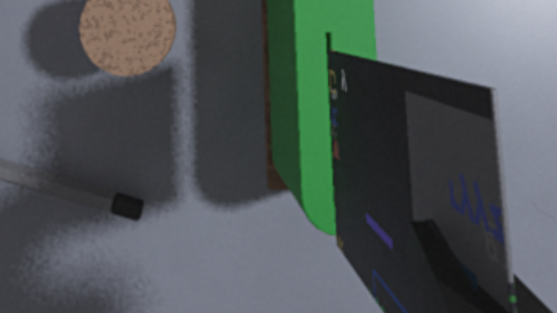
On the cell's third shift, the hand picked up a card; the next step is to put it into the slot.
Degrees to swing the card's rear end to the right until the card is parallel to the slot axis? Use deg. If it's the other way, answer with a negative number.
0

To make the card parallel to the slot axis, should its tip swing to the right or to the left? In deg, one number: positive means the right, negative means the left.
0

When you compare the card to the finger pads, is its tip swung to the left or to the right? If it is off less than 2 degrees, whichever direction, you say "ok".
ok

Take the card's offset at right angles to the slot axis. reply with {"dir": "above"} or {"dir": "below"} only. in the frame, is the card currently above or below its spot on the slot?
{"dir": "below"}

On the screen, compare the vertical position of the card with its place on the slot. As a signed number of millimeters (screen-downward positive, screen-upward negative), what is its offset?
+4.0 mm

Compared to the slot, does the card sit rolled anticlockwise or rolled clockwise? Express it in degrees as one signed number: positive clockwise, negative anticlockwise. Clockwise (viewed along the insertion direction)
0

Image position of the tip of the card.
[332, 144]

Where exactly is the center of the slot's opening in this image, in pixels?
[332, 118]

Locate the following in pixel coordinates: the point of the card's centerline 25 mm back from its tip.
[361, 168]

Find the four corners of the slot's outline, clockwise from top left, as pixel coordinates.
[326, 36], [330, 36], [338, 204], [334, 204]

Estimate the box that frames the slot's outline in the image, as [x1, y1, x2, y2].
[326, 36, 338, 204]

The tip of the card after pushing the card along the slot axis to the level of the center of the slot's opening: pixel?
[317, 131]

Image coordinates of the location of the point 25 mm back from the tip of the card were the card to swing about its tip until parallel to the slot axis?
[361, 168]
